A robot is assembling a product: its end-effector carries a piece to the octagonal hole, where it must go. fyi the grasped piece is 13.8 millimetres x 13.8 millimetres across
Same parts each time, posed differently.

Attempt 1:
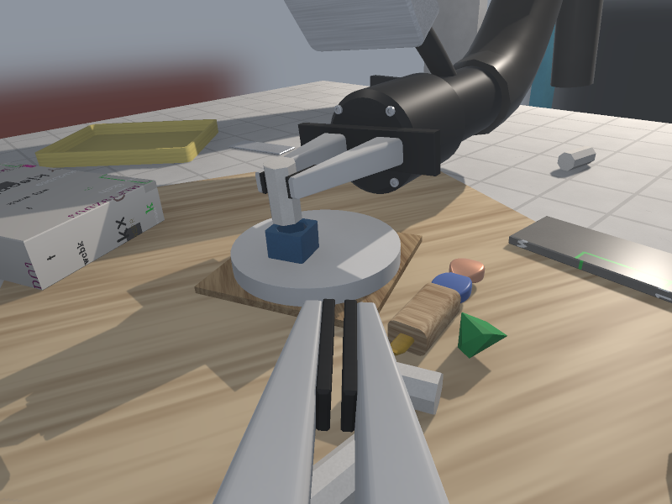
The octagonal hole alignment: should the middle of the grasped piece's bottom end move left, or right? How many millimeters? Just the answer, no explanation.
1.9 mm right
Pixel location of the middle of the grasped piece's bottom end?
x=286, y=218
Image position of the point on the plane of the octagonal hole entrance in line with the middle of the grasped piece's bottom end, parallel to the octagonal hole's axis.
x=288, y=233

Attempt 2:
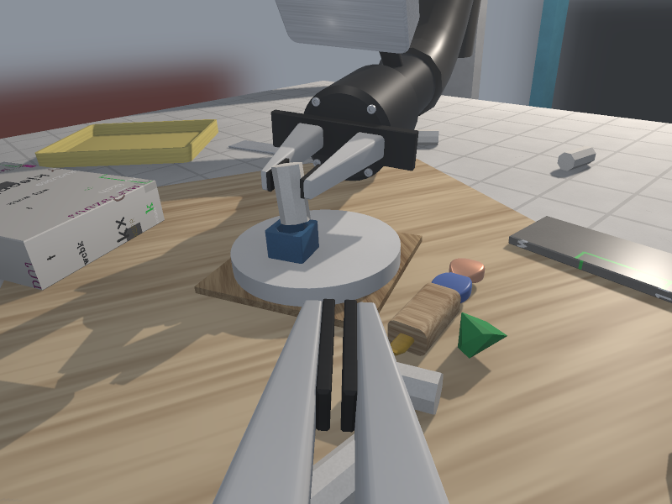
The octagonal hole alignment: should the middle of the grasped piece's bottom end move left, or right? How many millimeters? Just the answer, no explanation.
2.3 mm left
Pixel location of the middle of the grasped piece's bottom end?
x=295, y=221
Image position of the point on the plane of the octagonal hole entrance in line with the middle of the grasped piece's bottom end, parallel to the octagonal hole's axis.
x=296, y=226
